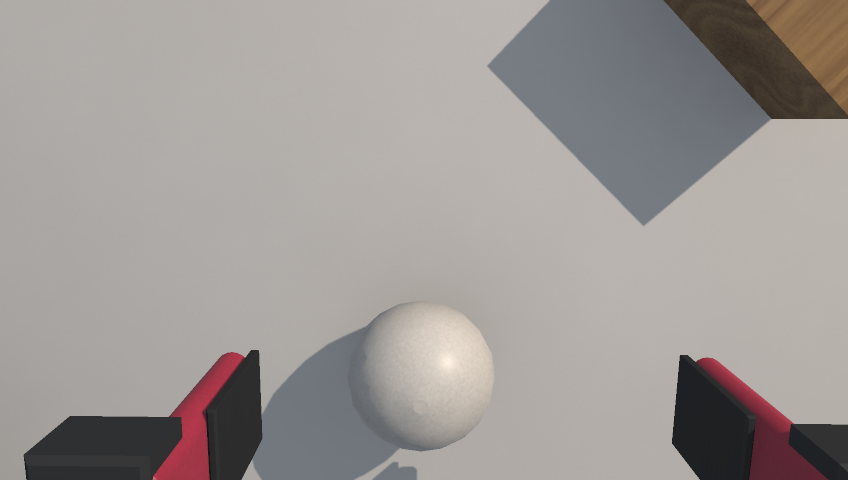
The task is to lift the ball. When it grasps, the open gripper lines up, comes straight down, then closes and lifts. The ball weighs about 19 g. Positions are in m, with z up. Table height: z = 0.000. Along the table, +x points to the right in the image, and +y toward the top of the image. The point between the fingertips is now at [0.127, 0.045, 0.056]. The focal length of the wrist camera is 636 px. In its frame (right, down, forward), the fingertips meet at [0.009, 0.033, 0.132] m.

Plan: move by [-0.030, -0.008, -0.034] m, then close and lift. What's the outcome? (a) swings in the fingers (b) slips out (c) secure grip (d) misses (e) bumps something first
c

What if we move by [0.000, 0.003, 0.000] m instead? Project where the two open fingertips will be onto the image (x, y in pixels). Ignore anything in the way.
[260, 380] and [676, 384]

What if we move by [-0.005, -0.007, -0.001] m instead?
[239, 424] and [647, 428]

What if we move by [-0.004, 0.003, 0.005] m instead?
[232, 389] and [664, 394]

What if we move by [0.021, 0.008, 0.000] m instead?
[360, 357] and [778, 361]

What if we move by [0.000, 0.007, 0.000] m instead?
[259, 364] and [677, 369]

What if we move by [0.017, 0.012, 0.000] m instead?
[340, 341] and [761, 345]
